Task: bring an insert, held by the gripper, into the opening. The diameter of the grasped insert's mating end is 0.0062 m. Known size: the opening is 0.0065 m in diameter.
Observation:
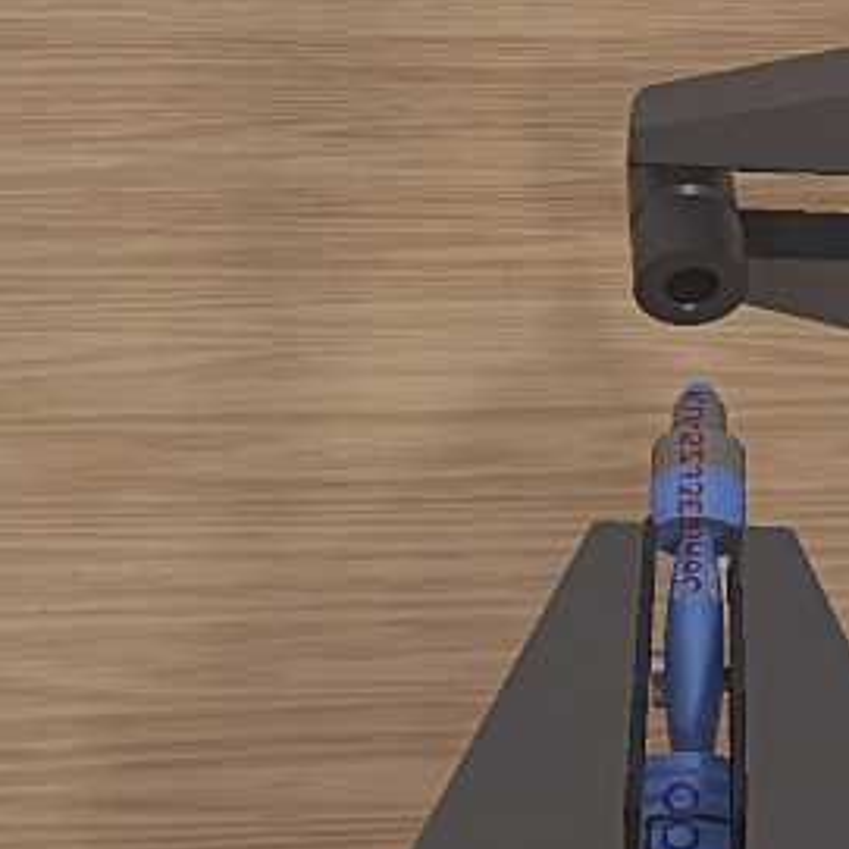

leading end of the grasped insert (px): (699, 388)
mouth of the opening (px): (691, 288)
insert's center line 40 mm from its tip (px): (692, 758)
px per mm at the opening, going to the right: 8.5
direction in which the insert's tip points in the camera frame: [0.04, -0.77, 0.64]
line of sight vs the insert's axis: 58.9°
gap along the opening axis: 12 mm
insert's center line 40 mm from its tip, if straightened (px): (734, 740)
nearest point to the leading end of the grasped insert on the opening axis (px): (699, 367)
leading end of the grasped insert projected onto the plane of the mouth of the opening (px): (691, 310)

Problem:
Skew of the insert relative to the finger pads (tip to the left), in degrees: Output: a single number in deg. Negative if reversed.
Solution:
0.0

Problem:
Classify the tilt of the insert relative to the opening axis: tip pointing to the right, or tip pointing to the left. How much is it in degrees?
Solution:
right, 6.0°

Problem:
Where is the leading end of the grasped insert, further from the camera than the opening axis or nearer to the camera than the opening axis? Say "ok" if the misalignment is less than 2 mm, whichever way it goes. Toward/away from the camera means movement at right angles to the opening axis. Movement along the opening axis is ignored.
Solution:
further

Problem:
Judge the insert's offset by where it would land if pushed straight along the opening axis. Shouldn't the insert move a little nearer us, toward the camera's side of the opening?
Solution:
Yes

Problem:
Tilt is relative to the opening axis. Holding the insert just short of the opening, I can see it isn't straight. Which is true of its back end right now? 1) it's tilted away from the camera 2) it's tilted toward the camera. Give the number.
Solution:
1
